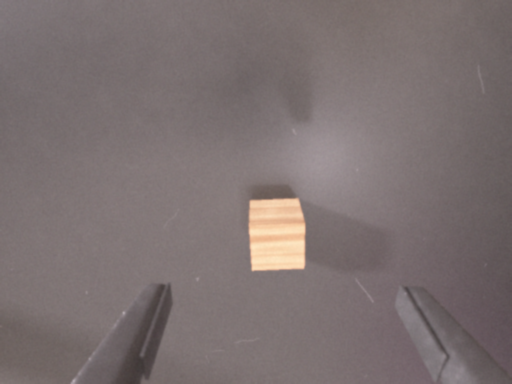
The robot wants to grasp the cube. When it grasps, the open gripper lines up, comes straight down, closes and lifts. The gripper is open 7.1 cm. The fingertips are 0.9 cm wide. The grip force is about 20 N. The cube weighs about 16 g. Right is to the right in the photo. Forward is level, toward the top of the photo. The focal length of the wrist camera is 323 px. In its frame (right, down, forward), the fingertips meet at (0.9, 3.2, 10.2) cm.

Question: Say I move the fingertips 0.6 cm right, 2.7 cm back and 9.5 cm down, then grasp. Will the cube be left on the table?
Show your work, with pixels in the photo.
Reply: Open fingertips: (223, 218) and (338, 220)
Their height above the table: 0.7 cm
Way in: clear.
The fingers overlap it by 2.3 cm from their tips.
Width at the pads: 2.9 cm
Once gripped, the pads press on it head-on.
Weight: about 16 g
Center of mass: (276, 233), 0.5 cm horizontally from the middle of where it's gripped
The pads can hold that.
Answer: No.

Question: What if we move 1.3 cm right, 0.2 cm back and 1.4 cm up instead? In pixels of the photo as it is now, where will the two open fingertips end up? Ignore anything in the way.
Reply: (207, 332) and (462, 334)

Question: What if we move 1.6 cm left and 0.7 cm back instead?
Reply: (124, 309) and (343, 311)
